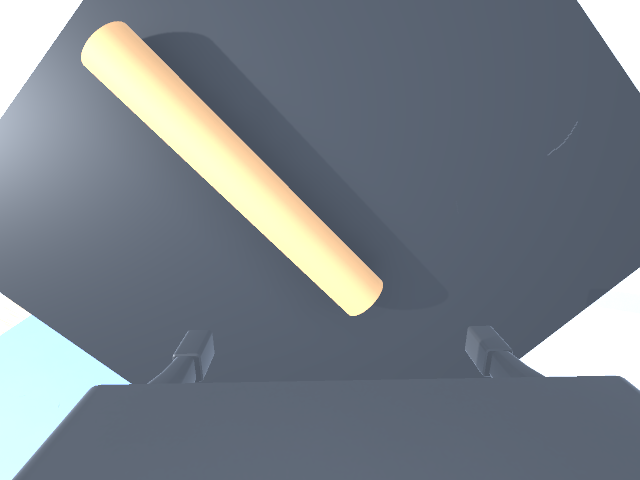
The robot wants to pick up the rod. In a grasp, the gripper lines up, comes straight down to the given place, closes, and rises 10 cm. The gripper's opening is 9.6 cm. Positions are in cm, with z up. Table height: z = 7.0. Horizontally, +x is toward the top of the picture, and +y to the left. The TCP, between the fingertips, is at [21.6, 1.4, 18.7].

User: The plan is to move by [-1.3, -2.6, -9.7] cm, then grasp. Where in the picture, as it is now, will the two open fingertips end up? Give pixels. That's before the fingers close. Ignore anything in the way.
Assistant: [294, 274] and [441, 272]

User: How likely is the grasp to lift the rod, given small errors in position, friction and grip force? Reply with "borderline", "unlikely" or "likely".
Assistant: unlikely
